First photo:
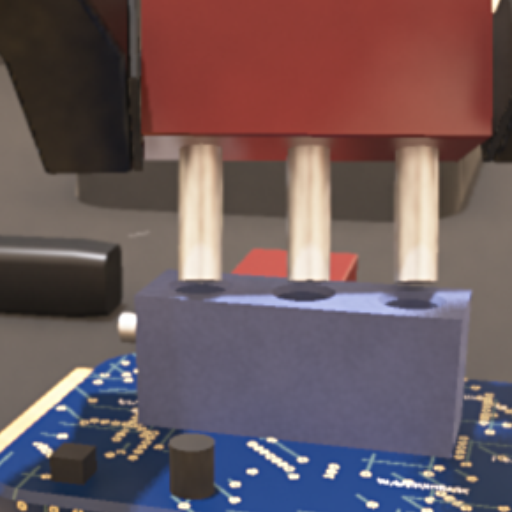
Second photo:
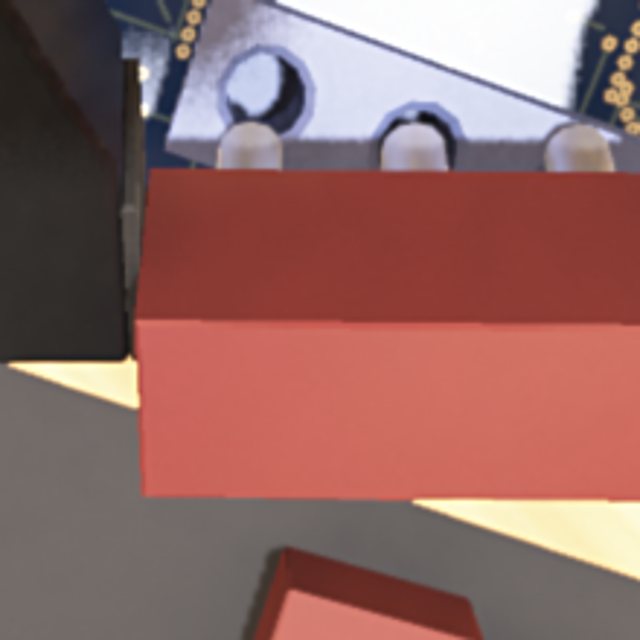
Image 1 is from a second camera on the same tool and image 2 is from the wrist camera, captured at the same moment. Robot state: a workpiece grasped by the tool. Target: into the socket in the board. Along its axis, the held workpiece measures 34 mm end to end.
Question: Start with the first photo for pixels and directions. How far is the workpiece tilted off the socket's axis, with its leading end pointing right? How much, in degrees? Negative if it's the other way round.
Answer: +1

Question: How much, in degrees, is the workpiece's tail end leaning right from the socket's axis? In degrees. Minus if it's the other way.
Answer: -1
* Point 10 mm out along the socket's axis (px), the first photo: (305, 203)
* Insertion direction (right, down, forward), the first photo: [0.01, 0.93, 0.38]
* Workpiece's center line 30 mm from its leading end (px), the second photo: (434, 384)
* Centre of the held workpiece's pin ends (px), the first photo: (308, 281)

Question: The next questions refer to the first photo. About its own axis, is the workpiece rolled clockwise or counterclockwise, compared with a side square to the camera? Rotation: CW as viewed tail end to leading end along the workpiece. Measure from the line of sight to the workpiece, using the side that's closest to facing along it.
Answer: Counterclockwise
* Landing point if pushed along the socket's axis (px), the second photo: (411, 151)

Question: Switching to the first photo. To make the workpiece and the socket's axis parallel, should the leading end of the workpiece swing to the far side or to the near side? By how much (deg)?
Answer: Far side, 21°
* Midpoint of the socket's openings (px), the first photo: (303, 292)
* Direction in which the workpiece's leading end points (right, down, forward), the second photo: [0.03, -0.72, 0.70]
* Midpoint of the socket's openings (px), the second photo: (418, 153)
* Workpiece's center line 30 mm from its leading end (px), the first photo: (309, 9)

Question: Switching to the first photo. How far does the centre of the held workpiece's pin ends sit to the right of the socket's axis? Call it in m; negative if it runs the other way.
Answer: +0.0005

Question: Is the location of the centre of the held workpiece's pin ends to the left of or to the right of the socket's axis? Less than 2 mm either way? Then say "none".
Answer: none
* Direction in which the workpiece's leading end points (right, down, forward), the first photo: [0.00, 1.00, 0.03]
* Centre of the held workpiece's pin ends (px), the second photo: (413, 153)

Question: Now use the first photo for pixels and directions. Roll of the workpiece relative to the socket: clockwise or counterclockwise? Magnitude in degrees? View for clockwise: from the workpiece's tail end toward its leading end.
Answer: Counterclockwise, 19°

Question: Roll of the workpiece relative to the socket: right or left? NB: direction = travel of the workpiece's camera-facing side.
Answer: Right
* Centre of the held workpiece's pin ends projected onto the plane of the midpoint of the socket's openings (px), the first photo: (307, 292)

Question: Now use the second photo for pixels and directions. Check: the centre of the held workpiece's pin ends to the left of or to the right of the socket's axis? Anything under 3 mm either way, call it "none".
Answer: none
